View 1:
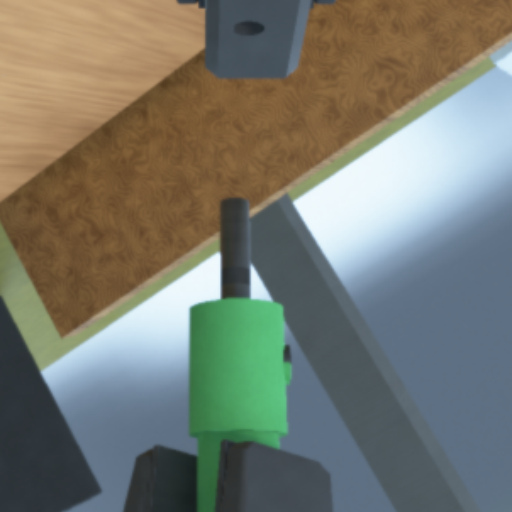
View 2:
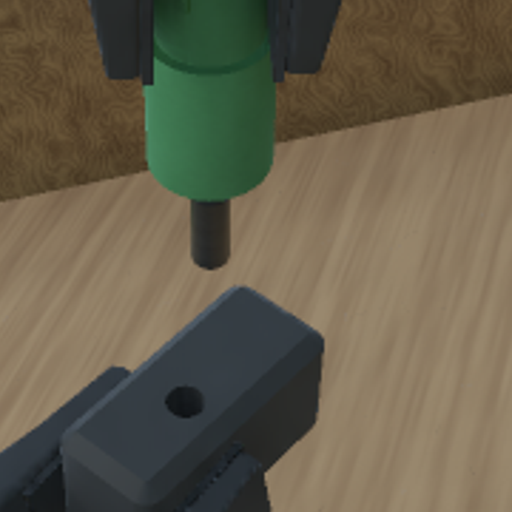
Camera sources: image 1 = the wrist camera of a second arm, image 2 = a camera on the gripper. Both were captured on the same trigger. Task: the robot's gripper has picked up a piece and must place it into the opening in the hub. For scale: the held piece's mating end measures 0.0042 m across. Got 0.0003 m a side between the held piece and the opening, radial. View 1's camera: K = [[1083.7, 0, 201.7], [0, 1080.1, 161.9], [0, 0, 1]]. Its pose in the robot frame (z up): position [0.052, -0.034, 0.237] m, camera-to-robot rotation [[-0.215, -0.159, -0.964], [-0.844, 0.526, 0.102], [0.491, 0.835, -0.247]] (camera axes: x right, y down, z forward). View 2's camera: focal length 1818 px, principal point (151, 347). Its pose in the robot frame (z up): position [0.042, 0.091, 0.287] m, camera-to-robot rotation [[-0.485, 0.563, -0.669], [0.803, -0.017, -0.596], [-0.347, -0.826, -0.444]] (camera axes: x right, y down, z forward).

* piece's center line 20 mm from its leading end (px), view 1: (236, 344)

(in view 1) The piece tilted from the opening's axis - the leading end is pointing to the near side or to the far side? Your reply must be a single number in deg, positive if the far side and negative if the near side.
1

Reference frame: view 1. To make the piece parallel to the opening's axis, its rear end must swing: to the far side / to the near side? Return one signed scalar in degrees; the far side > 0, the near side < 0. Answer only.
1
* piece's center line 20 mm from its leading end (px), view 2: (210, 119)

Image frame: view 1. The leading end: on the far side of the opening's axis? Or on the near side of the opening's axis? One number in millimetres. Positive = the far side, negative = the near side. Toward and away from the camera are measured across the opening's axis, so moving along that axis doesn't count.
1.2

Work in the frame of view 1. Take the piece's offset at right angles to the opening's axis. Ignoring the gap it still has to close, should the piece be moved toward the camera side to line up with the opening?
Yes

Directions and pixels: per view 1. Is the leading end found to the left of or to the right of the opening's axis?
left

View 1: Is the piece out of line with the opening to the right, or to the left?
left
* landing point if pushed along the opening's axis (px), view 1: (232, 32)
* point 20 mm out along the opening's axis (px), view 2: (186, 289)
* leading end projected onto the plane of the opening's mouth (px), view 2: (207, 405)
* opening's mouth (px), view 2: (185, 401)
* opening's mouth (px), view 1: (248, 28)
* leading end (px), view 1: (234, 202)
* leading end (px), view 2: (210, 255)
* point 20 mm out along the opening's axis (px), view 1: (250, 157)

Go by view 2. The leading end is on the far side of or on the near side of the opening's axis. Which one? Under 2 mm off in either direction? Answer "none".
none

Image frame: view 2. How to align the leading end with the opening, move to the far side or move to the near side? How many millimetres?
0.5 mm to the far side
